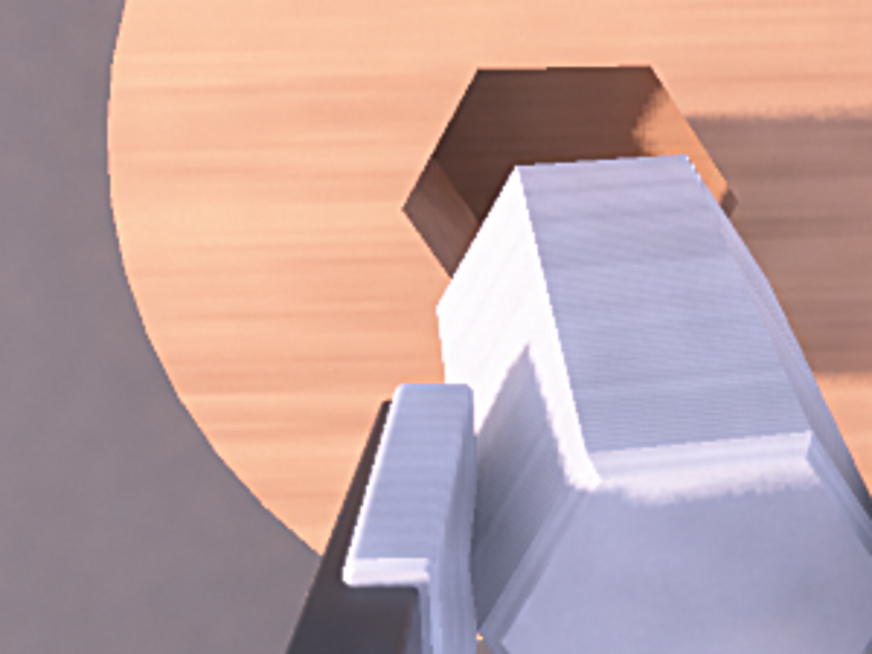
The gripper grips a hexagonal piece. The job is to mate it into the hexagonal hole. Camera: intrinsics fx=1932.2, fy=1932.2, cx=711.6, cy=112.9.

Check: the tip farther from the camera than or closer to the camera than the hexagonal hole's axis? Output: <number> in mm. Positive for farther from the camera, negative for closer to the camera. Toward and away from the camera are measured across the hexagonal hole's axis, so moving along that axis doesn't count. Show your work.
Tip at [602, 286], hexagonal hole at [570, 205]
Gap along the axis ≈ 7.0 mm
Pushed straight in, it lands at [605, 253]
Its miss has a component of 43.4 px farther from the camera
Scale that way ≈ 10.26 px/mm
Offset = 43.4 / 10.26 = 4.2 mm
Final answer: 4.2
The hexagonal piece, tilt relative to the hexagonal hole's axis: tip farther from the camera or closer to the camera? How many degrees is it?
1 deg closer
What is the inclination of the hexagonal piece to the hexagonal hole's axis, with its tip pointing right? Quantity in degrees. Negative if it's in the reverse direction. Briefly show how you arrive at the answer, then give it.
Tip at [602, 286]
30 mm back along its center line: [658, 471]
If it were straight, that would be at [586, 462]
The difference has a component of 73.0 px right
At about 13.83 px/mm, that's 73.0 / 13.83 = 5.3 mm
Its rear end leans asin(5.3 / 30) = 10° that way, so its tip points left
Final answer: -10
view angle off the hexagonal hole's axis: 23 deg
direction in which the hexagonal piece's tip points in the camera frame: [-0.19, -0.36, 0.91]
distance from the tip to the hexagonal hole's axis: 5.6 mm
